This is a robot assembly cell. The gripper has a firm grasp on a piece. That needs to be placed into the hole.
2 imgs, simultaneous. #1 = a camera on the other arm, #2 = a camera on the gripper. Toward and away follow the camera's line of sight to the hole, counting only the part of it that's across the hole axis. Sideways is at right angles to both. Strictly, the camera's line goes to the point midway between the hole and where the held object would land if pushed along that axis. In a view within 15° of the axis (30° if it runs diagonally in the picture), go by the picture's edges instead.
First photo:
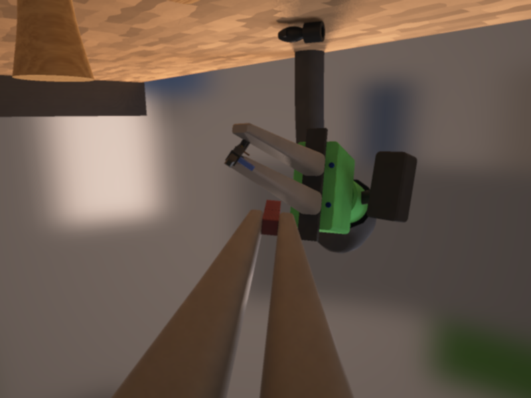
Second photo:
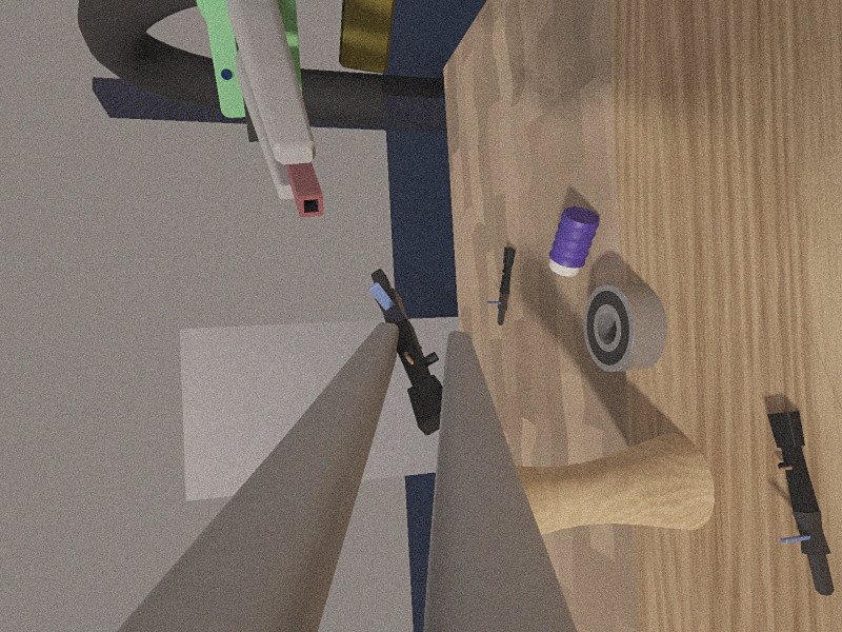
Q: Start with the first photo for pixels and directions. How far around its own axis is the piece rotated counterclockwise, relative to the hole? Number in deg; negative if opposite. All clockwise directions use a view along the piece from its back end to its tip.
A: 30
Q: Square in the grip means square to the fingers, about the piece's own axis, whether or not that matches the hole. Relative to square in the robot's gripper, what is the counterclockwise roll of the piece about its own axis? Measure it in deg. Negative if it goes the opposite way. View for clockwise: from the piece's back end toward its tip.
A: 30
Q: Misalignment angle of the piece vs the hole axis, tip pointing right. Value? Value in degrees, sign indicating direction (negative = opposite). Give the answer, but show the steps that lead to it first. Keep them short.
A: Tip at (228, 163)
50 mm back along its center line: (242, 146)
If it were straight, that would be at (242, 146)
The difference has a component of 0.0 px left
At about 1.68 px/mm, that's 0.0 / 1.68 = 0.0 mm
Its back end leans asin(0.0 / 50) = 0° that way
=> 0
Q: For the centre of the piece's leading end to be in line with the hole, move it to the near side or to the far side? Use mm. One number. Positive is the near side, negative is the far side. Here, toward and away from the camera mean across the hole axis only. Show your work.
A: The first photo: tip at (228, 163), hole at (273, 207)
The second photo: tip at (377, 272), hole at (311, 206)
Let g be the gap along the axis, d the offset away from the first photo's camera, and s the offset to the right in the first photo
s ≈ -27.3 mm
In the first photo it looks 16.9 mm out along the axis: 0.32 g - 0.92 d - 0.23 s = 16.9
In the second photo it looks 24.3 mm out along the axis: 0.53 g + 0.1 d - 0.84 s = 24.3
Solving: g = 4.5 mm, d = -10.0 mm
=> -10.0
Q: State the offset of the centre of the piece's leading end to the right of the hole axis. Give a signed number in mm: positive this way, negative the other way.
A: -27.3
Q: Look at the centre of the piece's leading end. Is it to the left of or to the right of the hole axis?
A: Left
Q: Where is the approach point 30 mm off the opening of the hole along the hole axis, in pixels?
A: (276, 190)
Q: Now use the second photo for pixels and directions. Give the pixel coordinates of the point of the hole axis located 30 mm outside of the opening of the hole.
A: (331, 271)
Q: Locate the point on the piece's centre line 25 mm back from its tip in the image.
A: (400, 327)
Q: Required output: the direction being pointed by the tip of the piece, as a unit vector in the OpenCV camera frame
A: [-0.30, -0.65, 0.70]
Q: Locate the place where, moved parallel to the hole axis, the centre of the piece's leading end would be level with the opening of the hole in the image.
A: (374, 264)
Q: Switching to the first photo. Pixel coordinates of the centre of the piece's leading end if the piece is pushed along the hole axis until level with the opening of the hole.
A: (227, 165)
